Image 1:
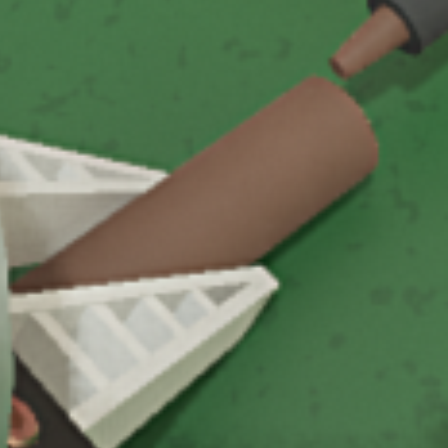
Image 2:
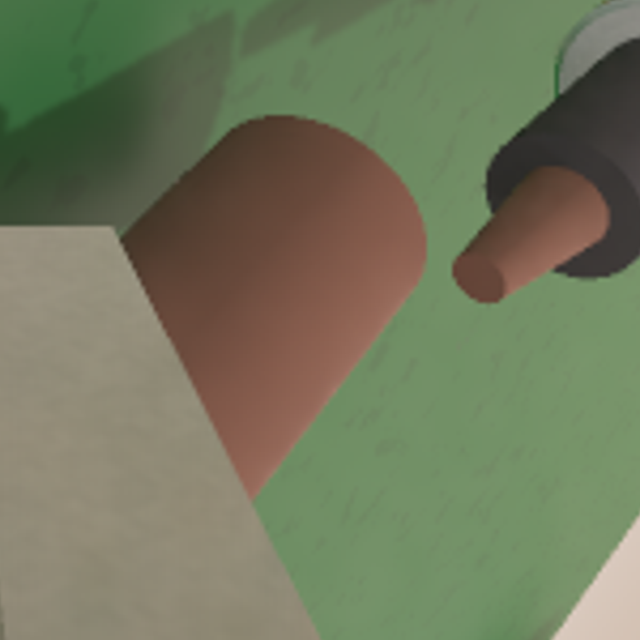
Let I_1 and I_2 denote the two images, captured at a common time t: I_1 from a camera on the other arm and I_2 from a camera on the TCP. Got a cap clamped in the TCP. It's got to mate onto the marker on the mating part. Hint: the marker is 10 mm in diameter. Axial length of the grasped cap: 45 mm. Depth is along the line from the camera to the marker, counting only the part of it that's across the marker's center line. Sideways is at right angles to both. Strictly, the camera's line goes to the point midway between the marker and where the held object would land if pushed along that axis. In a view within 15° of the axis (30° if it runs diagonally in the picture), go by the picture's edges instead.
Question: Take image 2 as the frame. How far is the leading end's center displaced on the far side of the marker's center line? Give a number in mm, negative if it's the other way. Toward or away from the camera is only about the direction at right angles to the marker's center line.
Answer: +4.8
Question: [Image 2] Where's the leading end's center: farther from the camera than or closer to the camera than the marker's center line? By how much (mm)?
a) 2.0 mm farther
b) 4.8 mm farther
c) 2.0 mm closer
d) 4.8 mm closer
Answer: b
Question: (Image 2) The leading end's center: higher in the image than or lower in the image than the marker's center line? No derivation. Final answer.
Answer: higher
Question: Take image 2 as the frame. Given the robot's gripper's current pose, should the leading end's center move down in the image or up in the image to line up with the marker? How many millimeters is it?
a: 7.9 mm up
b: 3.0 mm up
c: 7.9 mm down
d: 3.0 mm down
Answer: c
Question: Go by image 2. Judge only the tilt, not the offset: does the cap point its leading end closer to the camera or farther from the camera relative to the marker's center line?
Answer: farther
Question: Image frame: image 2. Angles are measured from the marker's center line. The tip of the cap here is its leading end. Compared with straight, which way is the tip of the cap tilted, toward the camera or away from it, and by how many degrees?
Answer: Away from the camera, 3°
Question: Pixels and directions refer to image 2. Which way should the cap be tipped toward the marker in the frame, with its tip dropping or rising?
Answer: dropping
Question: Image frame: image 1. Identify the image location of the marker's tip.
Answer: [337, 69]
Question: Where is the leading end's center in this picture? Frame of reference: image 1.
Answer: [340, 123]
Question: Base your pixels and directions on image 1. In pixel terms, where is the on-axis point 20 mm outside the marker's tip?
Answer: [199, 182]
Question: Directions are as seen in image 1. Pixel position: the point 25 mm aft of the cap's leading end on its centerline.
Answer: [170, 247]
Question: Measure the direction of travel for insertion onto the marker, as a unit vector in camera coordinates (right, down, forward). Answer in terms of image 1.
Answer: [0.71, -0.56, 0.42]
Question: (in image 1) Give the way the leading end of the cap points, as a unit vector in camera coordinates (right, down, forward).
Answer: [0.70, -0.47, 0.54]
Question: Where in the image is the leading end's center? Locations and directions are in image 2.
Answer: [312, 214]
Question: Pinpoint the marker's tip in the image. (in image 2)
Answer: [478, 278]
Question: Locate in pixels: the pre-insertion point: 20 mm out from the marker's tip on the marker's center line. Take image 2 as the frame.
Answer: [246, 477]
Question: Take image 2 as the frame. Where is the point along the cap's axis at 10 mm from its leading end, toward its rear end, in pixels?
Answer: [226, 312]
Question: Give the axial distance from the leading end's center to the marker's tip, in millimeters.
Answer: 1.1 mm
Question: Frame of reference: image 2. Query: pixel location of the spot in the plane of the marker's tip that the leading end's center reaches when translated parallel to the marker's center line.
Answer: [324, 205]
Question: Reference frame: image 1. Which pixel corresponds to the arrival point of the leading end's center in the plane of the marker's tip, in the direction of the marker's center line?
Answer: [347, 117]
